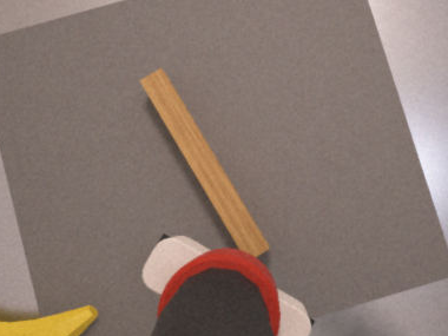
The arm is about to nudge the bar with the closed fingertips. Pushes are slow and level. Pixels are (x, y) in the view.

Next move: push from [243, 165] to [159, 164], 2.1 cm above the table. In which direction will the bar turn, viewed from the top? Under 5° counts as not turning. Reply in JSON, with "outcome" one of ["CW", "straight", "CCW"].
{"outcome": "CW"}
